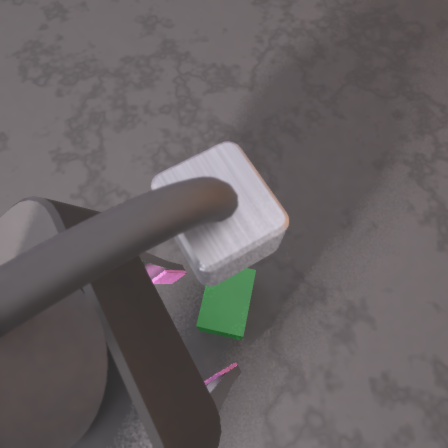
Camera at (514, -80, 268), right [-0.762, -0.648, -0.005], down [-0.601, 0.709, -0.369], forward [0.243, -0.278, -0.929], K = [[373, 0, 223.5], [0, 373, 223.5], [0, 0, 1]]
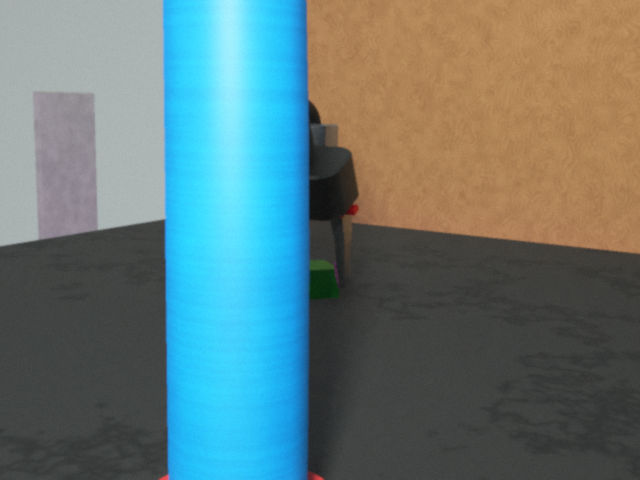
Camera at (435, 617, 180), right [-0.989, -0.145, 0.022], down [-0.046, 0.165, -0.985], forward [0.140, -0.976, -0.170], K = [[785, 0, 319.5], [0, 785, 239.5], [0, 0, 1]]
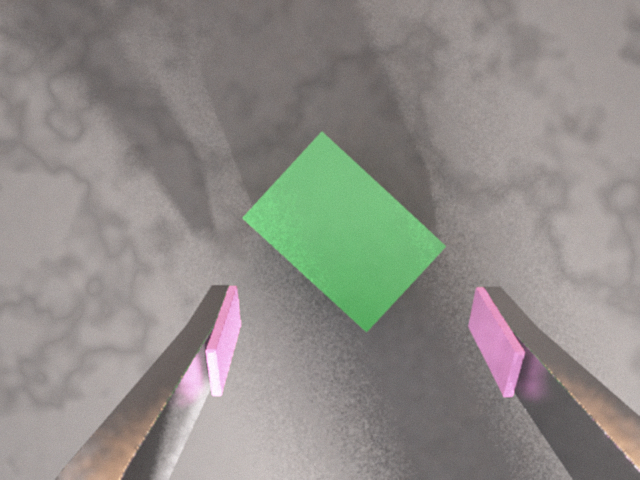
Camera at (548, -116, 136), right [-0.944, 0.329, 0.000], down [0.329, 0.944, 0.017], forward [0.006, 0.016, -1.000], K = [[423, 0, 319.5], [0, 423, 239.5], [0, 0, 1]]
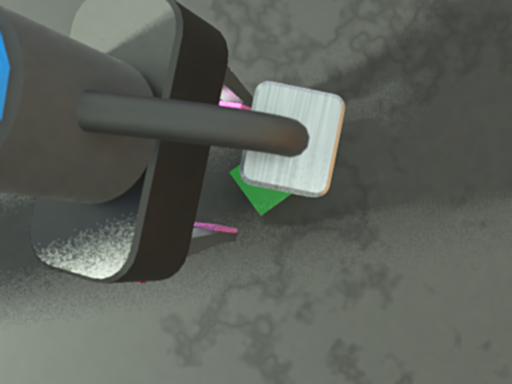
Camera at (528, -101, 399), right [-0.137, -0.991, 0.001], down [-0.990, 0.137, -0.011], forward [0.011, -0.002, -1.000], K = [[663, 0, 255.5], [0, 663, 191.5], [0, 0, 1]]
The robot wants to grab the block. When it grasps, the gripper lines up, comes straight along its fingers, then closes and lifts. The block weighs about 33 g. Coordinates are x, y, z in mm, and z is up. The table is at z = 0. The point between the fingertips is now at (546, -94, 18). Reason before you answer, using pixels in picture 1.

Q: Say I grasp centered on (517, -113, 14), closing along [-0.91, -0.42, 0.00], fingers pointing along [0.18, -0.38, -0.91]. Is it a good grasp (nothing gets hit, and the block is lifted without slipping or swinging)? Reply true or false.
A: Open fingertips: (207, 315) and (303, 342)
Their height above the table: 14 mm
Way in: a finger hits the block at (196, 326).
Answer: false
